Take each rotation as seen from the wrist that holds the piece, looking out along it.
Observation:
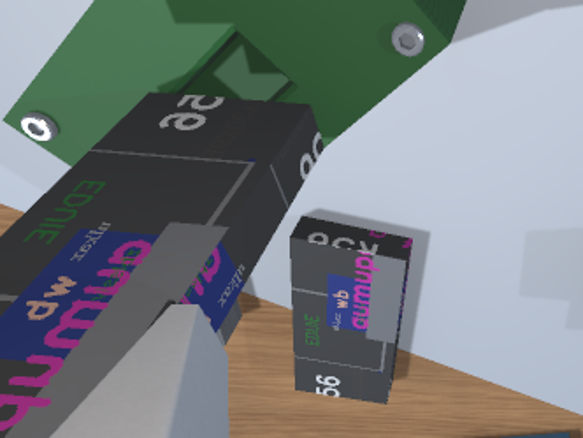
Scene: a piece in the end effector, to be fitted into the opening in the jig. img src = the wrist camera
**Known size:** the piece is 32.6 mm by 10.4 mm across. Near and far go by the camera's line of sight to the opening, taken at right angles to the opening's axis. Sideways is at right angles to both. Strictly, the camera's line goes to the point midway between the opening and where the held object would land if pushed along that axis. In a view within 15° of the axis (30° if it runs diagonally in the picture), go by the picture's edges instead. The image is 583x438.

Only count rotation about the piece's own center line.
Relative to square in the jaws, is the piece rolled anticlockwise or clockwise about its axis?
clockwise
